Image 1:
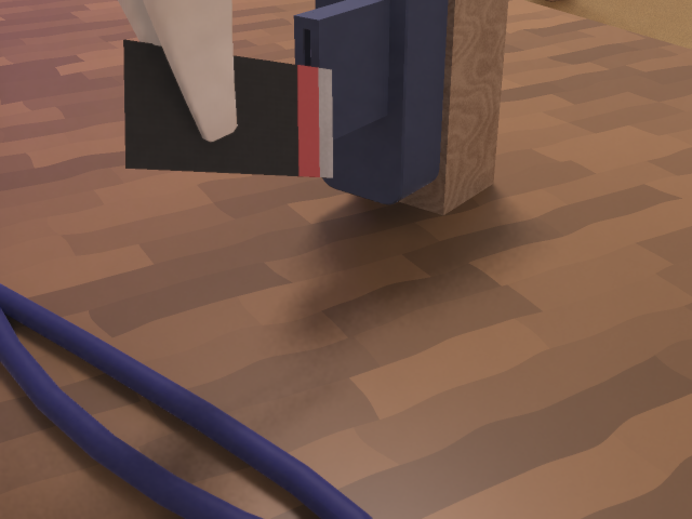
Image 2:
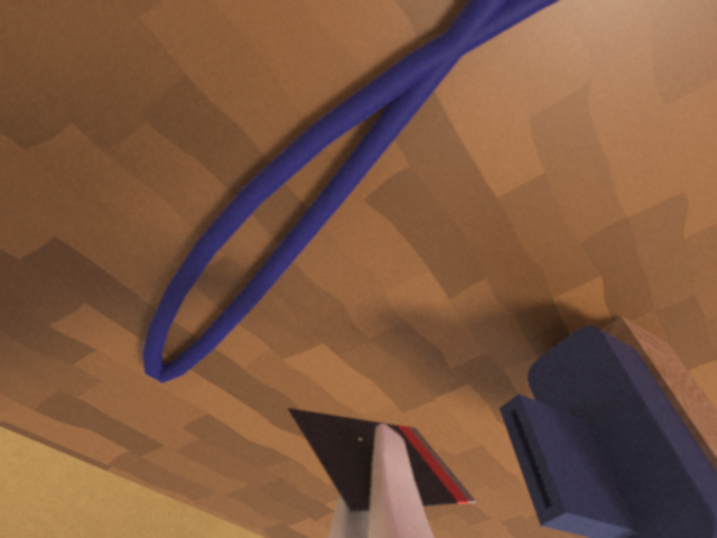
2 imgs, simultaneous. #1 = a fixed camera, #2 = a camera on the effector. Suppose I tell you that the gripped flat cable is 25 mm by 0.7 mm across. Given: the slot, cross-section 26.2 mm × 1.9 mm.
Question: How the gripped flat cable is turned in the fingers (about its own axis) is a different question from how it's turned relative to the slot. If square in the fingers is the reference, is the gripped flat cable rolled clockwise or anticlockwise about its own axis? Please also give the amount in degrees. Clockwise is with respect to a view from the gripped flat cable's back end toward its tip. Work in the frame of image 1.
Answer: Anticlockwise, 19°
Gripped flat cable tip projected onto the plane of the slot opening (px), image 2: (477, 472)
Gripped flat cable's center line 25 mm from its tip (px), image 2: (393, 460)

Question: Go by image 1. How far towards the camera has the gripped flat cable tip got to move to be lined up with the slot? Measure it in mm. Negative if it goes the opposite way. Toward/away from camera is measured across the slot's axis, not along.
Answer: -14

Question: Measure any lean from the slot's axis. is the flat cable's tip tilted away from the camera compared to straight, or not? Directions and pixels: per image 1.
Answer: no

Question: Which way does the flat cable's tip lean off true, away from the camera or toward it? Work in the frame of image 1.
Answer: Toward
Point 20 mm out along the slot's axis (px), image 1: (253, 102)

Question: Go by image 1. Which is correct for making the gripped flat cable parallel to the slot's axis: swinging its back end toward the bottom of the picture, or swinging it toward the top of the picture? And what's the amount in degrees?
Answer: Down, 22°

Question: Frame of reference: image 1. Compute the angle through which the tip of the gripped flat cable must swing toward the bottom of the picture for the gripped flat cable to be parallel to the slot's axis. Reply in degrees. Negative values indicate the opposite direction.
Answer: -22

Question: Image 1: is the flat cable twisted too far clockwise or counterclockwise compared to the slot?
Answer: counterclockwise
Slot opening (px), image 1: (307, 82)
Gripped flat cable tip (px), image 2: (443, 463)
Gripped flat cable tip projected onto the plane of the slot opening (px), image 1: (364, 109)

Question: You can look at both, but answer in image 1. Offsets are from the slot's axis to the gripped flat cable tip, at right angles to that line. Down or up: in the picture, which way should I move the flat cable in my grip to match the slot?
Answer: up
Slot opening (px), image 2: (528, 454)
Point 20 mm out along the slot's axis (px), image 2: (473, 436)
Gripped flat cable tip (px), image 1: (331, 124)
